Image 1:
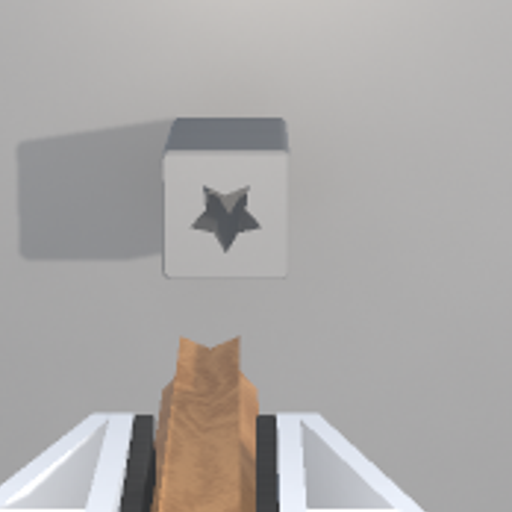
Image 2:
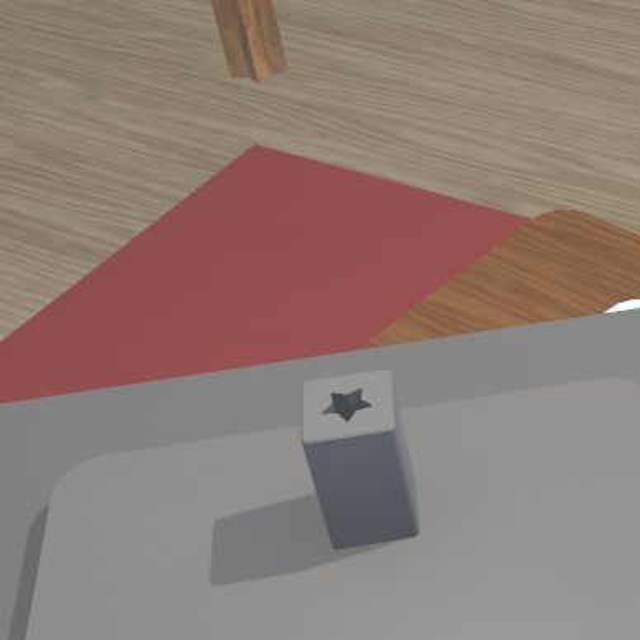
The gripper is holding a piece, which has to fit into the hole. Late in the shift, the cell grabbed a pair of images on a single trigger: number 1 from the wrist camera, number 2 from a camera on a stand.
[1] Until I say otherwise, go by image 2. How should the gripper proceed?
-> It's lined up and straight, so slide it straight in.
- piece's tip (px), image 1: (210, 375)
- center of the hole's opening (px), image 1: (225, 216)
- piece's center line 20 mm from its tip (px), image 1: (205, 449)
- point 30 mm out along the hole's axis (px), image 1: (220, 269)
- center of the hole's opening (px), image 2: (346, 404)
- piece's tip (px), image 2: (259, 69)
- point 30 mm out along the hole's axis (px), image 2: (314, 278)
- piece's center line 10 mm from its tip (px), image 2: (245, 11)
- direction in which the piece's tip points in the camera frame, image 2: [0.02, 0.75, 0.67]
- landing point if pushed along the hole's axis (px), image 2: (346, 403)
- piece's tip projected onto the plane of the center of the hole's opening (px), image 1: (225, 215)

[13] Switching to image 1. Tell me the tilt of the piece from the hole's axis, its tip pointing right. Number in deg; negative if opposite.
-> -1

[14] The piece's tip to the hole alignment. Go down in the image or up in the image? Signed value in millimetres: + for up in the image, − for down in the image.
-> -0.1
